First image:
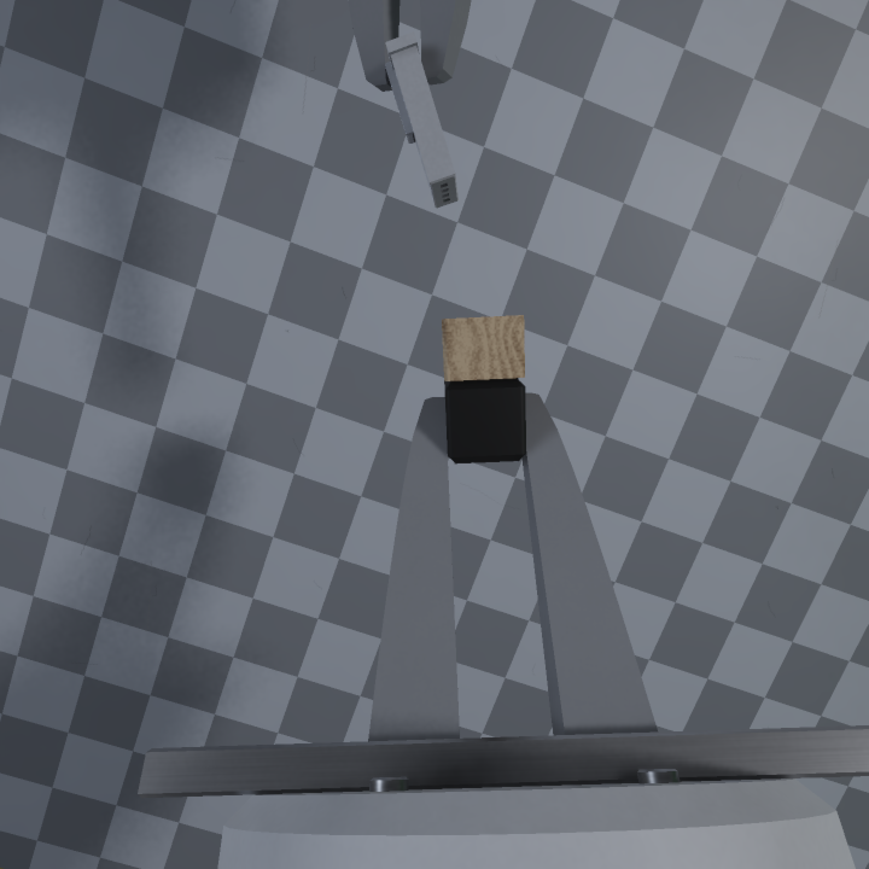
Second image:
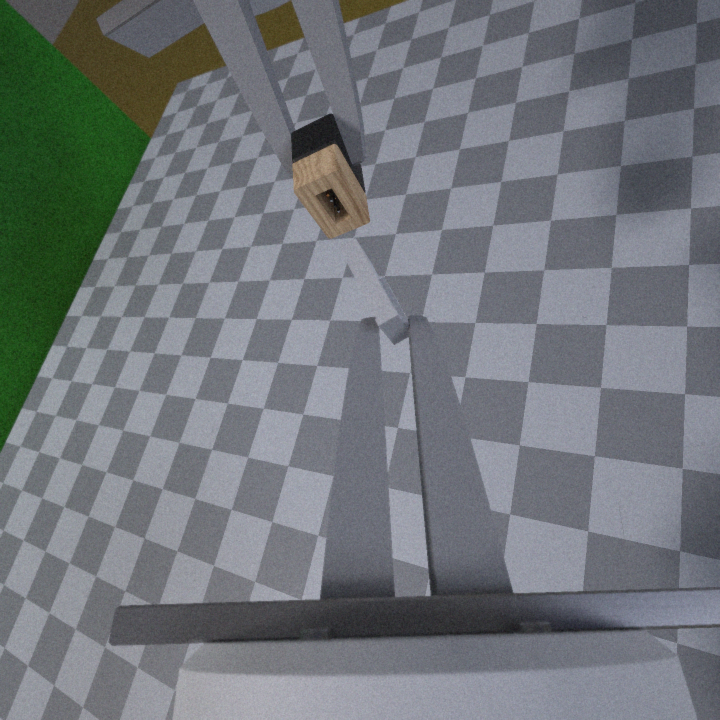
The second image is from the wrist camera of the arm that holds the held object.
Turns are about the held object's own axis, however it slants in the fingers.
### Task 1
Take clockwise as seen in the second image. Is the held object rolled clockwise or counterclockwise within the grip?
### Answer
Counterclockwise

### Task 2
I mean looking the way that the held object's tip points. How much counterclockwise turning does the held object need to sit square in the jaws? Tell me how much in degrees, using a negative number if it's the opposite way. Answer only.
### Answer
-19

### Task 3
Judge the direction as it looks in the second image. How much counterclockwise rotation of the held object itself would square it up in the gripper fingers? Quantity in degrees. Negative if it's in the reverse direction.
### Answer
-19
